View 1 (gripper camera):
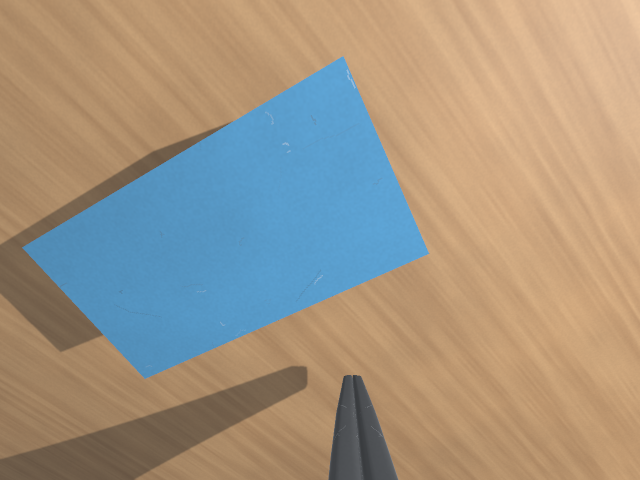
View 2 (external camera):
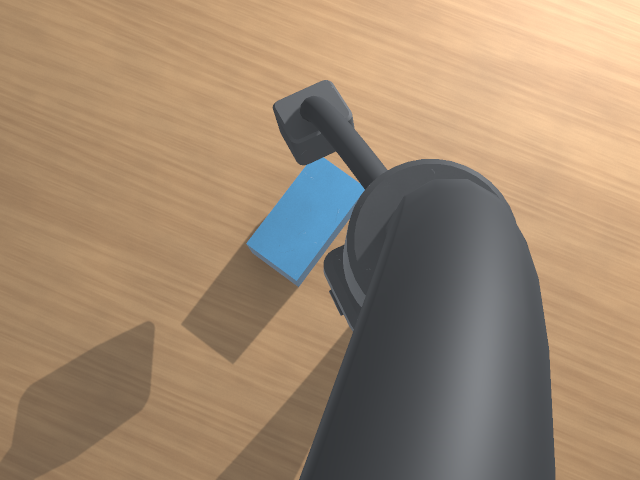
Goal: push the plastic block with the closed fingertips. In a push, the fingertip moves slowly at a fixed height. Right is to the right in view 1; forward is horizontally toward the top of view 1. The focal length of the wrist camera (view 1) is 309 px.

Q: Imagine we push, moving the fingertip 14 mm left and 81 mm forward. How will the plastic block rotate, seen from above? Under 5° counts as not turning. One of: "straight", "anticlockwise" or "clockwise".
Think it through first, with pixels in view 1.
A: The push goes from (351, 385) to (309, 154).
In view 1, it goes mostly up.
The center of mass is at (246, 221). Projected to the push's height, it's at (251, 215).
The push's line passes right of the center of mass.
Pushing up, right of the center of mass, turns it counterclockwise.
Answer: anticlockwise
